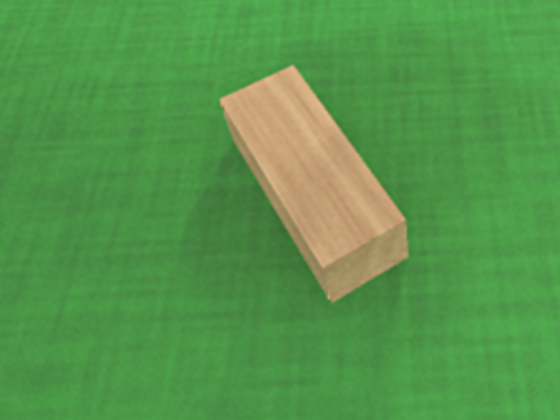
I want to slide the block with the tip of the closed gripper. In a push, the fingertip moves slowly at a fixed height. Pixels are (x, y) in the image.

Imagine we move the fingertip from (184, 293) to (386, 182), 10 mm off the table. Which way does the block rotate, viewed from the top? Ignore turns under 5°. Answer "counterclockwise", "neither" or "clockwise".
counterclockwise
